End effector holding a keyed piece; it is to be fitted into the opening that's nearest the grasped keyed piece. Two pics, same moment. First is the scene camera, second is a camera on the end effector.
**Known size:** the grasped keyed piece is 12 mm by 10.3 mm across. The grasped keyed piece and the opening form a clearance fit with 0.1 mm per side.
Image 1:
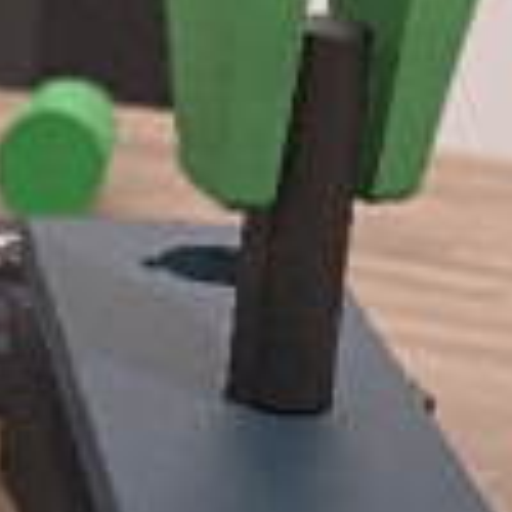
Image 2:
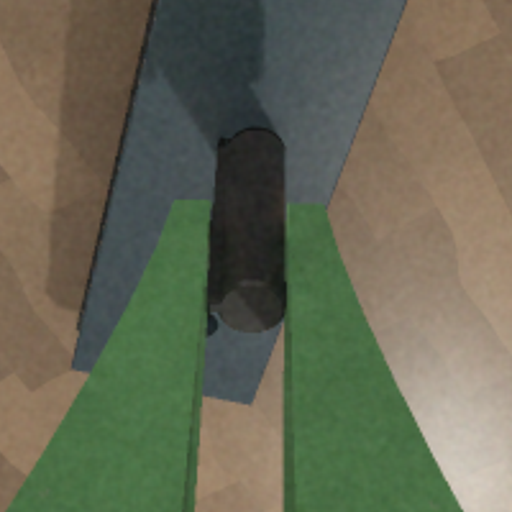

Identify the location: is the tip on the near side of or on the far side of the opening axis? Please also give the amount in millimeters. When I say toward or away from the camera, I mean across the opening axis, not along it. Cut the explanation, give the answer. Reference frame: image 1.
0.1 mm to the near side

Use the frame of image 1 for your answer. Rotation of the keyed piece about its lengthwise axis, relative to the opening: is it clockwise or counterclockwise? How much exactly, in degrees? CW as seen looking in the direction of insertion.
14° counterclockwise

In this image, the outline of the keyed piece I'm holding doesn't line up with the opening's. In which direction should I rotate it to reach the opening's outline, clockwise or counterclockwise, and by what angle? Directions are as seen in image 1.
Clockwise, 14°.
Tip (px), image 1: [286, 396]
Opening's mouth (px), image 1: [285, 398]
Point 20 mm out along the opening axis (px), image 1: [305, 226]
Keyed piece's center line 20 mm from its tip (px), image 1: [304, 225]
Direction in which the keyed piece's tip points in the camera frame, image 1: [-0.11, 0.98, 0.19]
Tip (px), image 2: [255, 153]
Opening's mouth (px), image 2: [255, 152]
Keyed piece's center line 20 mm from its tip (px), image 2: [254, 219]
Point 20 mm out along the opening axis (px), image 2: [254, 218]
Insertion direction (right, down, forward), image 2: [0.01, -0.62, 0.78]
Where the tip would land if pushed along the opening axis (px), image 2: [255, 152]
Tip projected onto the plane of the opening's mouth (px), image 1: [285, 398]
